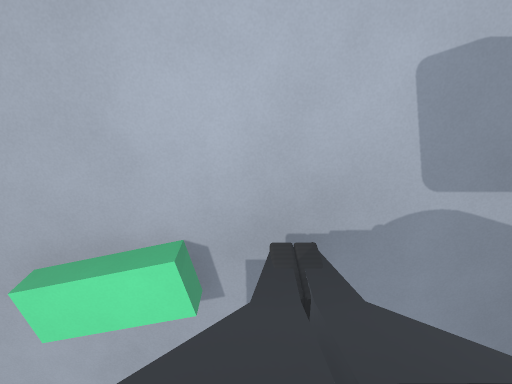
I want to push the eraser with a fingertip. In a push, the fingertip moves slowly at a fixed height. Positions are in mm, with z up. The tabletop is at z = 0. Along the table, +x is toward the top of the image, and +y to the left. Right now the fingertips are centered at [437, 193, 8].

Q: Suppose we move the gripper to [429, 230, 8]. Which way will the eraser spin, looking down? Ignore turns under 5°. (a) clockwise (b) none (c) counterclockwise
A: b

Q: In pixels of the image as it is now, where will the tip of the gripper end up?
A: [180, 283]

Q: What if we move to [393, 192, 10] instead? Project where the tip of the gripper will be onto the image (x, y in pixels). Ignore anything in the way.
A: [289, 362]
